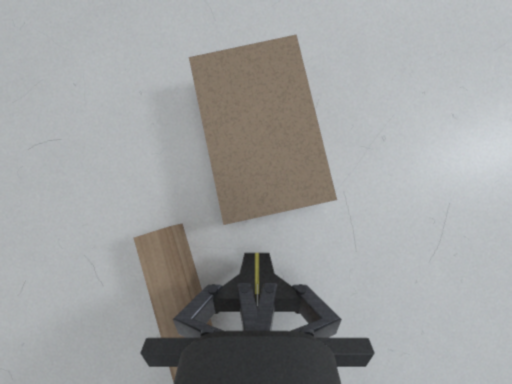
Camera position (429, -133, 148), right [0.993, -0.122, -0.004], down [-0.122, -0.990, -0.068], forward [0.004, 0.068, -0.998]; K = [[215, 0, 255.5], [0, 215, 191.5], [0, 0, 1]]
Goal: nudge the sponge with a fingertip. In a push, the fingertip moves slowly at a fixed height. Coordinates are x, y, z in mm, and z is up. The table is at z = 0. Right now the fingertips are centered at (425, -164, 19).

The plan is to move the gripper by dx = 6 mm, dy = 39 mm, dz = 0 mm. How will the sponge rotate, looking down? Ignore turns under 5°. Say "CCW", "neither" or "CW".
neither
